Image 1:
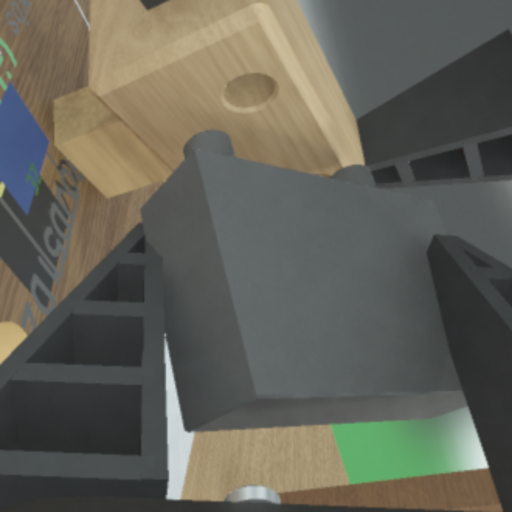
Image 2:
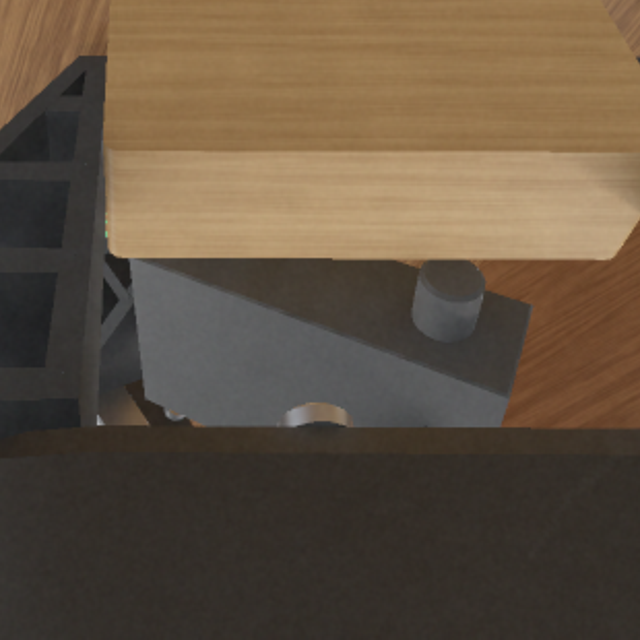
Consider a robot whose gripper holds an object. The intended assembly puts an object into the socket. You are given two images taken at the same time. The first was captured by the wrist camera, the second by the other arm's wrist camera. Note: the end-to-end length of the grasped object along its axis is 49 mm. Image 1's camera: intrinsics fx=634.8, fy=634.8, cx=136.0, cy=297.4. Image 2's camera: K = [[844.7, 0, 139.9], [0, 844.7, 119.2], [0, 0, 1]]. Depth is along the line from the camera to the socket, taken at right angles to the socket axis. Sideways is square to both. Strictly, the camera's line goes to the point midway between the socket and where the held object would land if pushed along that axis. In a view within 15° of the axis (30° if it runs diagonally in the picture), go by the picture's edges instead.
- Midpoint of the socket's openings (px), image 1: [285, 145]
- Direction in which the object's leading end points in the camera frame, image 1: [-0.17, -0.90, 0.40]
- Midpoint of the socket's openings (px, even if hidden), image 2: [353, 211]
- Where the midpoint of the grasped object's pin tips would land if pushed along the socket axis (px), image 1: [279, 137]
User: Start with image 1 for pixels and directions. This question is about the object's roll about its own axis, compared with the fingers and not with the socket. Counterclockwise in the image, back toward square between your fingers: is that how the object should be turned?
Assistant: Yes
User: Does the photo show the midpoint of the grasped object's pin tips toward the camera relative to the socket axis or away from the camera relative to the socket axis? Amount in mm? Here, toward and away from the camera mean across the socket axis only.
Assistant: Toward, 3.0 mm
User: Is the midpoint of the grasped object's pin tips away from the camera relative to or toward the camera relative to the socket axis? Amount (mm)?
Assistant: Toward, 3.0 mm
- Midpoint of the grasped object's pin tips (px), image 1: [282, 160]
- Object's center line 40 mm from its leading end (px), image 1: [345, 359]
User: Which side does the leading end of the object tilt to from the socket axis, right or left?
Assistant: Left
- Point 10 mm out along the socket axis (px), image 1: [291, 188]
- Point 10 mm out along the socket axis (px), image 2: [341, 253]
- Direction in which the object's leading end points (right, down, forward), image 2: [-0.07, -0.79, -0.61]
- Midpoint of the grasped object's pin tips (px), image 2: [325, 233]
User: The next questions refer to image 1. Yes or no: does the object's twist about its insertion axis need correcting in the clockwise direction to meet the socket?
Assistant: Yes
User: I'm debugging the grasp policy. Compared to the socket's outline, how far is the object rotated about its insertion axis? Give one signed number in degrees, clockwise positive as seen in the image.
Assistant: -28.8°
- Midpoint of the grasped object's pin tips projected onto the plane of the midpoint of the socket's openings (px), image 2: [331, 210]
